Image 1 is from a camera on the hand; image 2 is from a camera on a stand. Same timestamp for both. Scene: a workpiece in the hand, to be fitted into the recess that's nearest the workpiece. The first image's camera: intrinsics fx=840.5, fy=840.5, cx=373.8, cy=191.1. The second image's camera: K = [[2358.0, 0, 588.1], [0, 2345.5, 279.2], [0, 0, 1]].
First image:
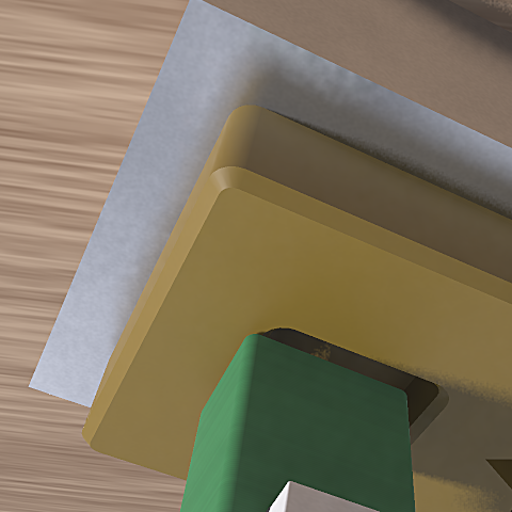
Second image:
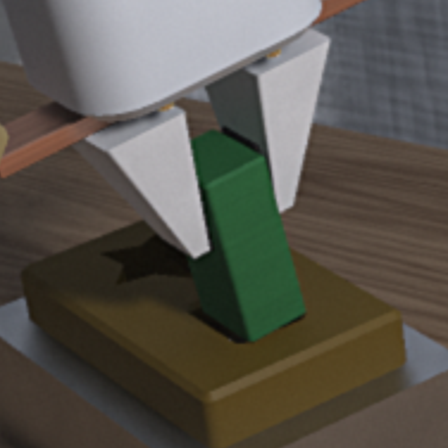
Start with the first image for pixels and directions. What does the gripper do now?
Tilt the workpiece's back end 2° left and 6° farther from the camera, pivoting on its tip. Shift the workpiece 4.5 mm right and 1.3 mm farther from the camera. Then slide it straight in.

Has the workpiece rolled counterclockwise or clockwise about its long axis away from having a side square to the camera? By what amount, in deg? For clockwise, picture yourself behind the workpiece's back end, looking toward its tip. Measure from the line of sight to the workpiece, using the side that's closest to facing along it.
23° clockwise
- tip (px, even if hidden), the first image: (303, 401)
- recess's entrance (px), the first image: (332, 403)
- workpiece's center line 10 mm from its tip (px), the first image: (300, 450)
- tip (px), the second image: (254, 312)
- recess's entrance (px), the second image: (245, 311)
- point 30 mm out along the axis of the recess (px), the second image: (231, 220)
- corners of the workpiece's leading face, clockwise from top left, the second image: (205, 311), (256, 283), (304, 313), (252, 343)
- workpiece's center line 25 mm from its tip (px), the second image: (234, 240)
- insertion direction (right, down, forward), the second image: [0.06, 0.87, 0.48]
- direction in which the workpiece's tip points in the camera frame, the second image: [0.15, 0.82, 0.55]
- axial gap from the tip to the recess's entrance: 1.3 mm
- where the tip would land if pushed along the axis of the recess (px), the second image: (255, 316)
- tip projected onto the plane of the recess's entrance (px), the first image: (304, 395)

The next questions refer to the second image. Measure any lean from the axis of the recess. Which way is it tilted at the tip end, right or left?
right

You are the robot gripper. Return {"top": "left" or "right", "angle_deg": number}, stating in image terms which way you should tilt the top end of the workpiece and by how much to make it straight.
{"top": "right", "angle_deg": 6}

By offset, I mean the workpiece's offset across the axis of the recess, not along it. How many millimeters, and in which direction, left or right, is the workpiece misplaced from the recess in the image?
2.6 mm, right

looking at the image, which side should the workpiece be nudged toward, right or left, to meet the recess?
left
